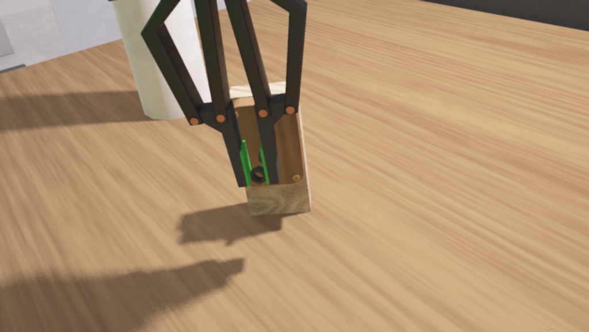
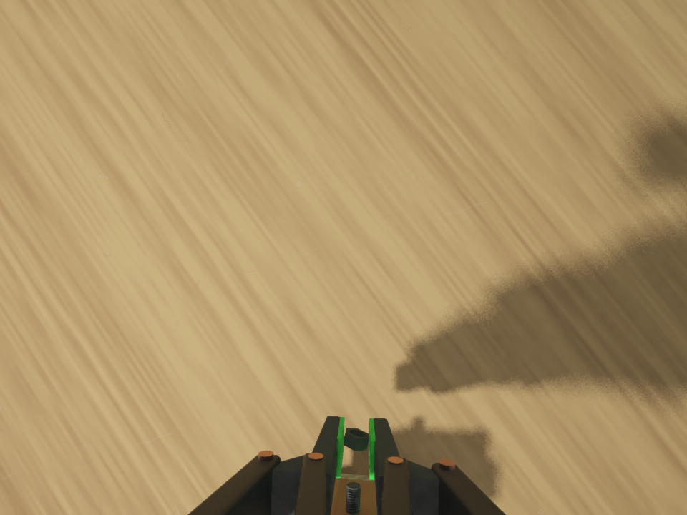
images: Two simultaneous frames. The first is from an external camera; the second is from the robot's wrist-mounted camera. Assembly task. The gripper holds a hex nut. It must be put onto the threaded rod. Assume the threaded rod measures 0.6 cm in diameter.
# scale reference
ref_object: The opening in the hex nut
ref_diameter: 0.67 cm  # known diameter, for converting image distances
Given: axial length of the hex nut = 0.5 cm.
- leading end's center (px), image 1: [260, 172]
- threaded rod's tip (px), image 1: [262, 159]
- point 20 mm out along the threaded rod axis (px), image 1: [259, 176]
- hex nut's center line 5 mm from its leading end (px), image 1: [257, 177]
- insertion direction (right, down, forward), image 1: [0.04, -0.53, 0.85]
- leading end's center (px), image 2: [354, 445]
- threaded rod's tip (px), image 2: [353, 485]
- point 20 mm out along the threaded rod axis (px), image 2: [354, 434]
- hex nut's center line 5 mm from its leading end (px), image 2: [357, 433]
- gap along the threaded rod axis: 16 mm
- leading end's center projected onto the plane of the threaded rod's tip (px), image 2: [353, 485]
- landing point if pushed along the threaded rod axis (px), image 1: [262, 159]

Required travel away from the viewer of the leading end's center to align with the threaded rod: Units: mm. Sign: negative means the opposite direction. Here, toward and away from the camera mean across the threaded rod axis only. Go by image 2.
0

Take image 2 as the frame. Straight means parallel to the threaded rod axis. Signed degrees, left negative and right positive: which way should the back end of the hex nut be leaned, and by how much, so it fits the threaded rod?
-13°

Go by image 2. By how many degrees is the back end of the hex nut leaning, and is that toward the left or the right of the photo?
13°, toward the right.
